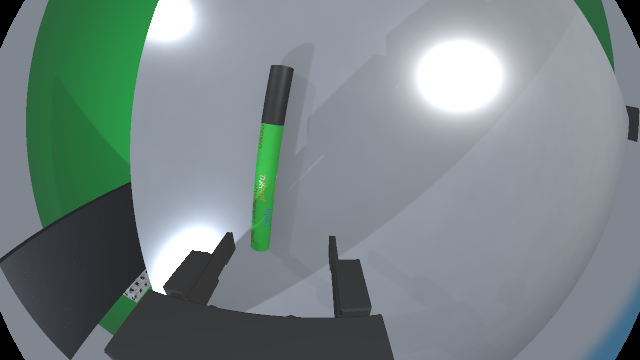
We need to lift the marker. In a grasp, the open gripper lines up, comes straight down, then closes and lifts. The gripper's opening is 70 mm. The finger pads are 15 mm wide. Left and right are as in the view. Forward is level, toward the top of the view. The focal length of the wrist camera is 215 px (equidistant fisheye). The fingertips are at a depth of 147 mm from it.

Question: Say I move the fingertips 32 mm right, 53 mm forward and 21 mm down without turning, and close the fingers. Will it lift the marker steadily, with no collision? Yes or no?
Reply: No
